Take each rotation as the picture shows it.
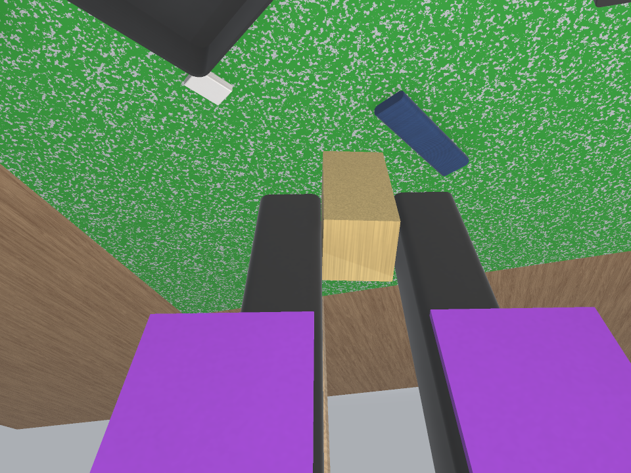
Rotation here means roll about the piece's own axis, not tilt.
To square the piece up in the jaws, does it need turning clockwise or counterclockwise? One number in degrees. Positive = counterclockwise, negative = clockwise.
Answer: 2

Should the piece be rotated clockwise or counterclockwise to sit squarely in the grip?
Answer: counterclockwise
